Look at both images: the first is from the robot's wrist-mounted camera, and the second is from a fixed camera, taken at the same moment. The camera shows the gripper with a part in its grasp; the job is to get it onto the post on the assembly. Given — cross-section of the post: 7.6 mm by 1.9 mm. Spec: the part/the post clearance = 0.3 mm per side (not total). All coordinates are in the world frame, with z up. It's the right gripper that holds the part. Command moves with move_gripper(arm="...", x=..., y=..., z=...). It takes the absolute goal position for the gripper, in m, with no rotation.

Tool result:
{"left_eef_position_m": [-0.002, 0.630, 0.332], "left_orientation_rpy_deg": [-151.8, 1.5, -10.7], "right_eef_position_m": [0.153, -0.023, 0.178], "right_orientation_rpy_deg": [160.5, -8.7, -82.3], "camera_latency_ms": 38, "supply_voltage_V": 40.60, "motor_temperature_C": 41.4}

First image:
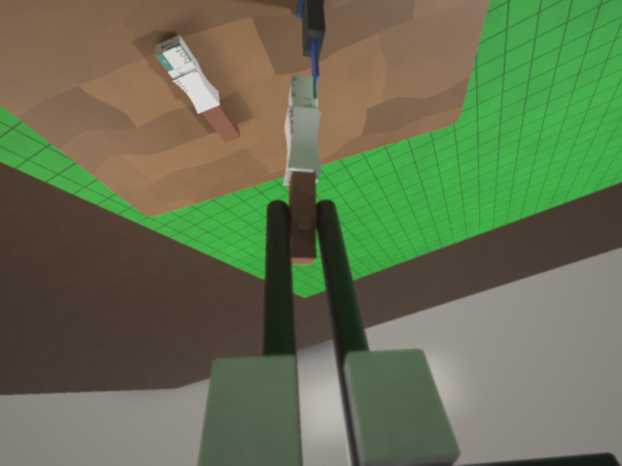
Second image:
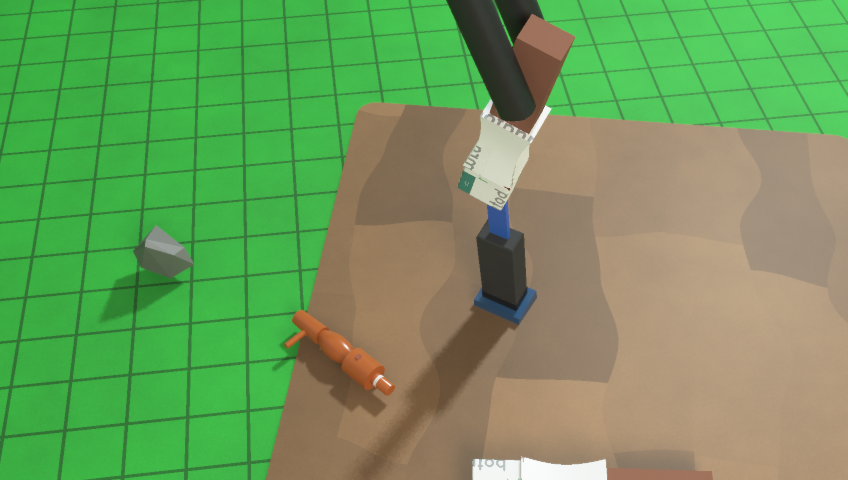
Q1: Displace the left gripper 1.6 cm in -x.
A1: move_gripper(arm="left", x=-0.018, y=0.630, z=0.332)
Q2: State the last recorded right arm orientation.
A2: [160.5, -8.7, -82.3]
